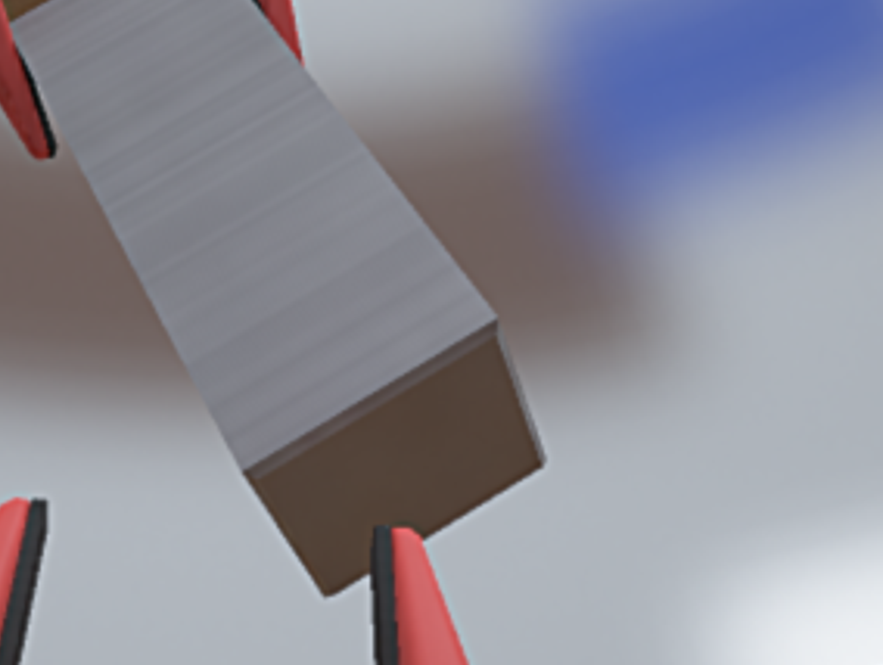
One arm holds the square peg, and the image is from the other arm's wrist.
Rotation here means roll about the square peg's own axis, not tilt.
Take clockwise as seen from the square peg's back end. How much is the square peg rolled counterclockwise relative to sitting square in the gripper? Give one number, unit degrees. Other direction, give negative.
-20.4
